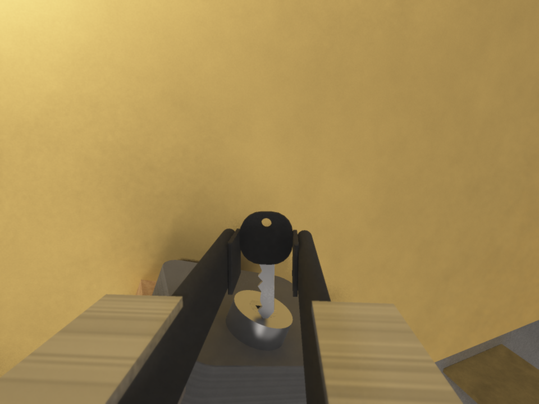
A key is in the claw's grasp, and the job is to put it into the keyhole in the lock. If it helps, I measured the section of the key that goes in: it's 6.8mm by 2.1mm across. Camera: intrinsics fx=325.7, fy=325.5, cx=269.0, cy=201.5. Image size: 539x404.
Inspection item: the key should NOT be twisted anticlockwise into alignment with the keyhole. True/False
False

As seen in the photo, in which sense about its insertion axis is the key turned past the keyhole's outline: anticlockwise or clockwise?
clockwise

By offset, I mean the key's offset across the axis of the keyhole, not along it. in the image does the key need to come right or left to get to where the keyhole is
left

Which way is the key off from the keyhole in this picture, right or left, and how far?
Right, 2.3 mm

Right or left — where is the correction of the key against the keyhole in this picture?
Left

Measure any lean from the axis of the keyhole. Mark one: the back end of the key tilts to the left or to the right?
left

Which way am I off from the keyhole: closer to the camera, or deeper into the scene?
Closer to the camera.

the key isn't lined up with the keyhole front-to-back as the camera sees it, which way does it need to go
back, away from the camera

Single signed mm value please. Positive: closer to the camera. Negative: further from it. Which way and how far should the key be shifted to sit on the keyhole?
-7.4
